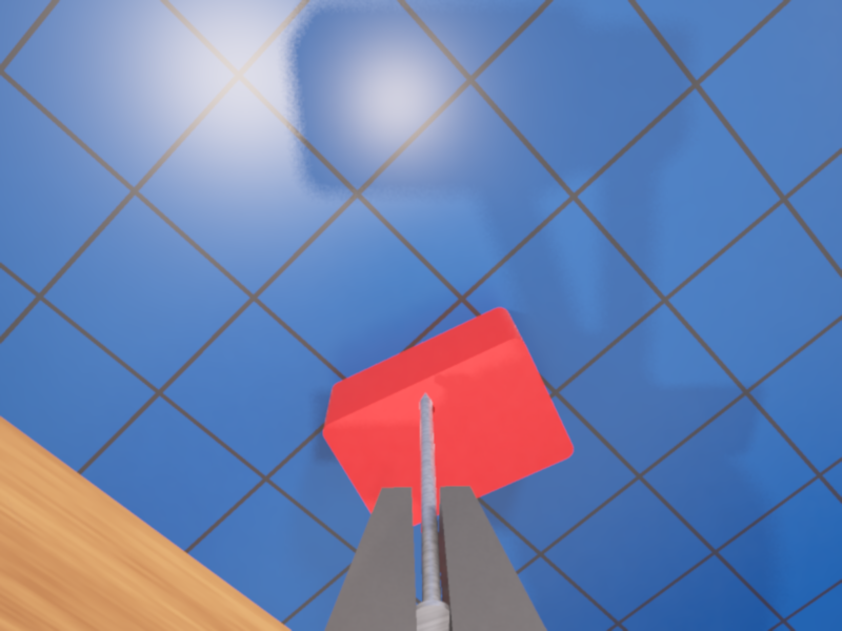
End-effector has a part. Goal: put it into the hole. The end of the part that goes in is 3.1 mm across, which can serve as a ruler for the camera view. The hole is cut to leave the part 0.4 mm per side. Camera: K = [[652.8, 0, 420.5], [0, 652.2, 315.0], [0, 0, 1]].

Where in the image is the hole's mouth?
[427, 409]

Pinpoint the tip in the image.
[425, 393]

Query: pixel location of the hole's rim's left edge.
[420, 410]

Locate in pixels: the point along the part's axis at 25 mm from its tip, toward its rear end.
[427, 447]

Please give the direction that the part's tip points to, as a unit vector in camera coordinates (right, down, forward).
[-0.01, -0.37, 0.93]

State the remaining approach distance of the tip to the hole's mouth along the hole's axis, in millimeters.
13.0 mm

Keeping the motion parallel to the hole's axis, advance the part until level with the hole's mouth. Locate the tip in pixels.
[423, 373]

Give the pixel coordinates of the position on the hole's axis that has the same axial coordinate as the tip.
[430, 431]

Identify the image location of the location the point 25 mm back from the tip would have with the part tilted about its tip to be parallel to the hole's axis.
[430, 441]

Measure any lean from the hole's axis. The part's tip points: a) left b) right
b

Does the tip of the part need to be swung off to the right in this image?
No.

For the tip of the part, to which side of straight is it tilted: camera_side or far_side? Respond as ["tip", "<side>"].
["tip", "camera_side"]

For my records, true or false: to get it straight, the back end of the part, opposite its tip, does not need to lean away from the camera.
True

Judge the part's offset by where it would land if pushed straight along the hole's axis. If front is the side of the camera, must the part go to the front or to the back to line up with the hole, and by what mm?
To the back, 11.4 mm.

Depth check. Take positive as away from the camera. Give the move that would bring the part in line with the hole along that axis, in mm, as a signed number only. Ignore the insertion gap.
+11.4
